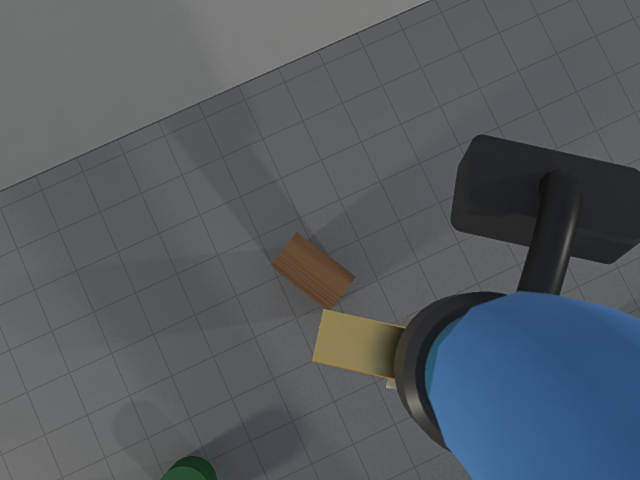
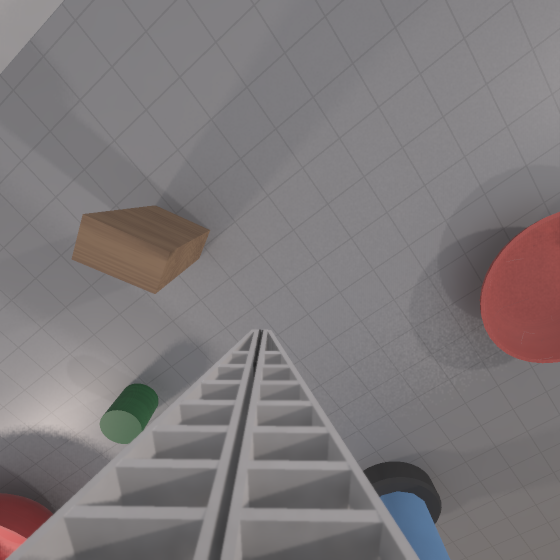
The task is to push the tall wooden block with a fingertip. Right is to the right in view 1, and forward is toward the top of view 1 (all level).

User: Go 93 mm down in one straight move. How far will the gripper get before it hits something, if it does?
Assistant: All the way
